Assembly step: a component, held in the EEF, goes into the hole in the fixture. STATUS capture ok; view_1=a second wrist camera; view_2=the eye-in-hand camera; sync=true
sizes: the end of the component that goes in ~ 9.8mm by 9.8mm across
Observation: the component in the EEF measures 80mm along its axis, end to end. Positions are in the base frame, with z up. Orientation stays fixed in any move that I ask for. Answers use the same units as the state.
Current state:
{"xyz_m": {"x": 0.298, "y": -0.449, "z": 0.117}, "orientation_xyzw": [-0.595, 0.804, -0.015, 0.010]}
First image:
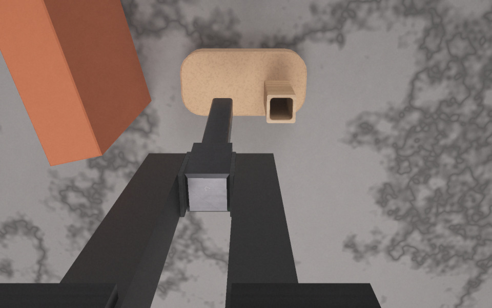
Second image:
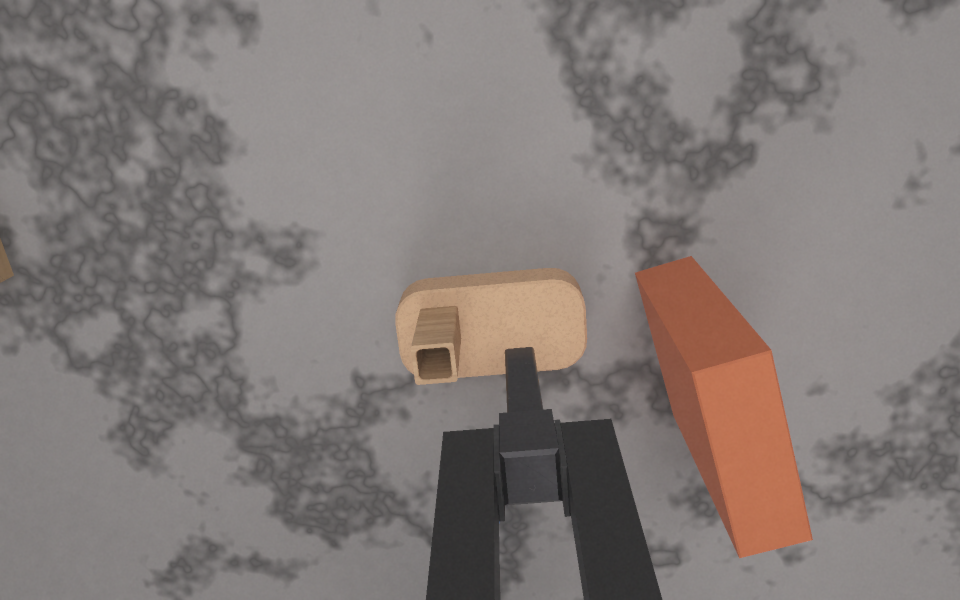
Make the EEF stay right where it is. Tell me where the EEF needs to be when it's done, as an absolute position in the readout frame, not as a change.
{"x": 0.298, "y": -0.449, "z": 0.117}
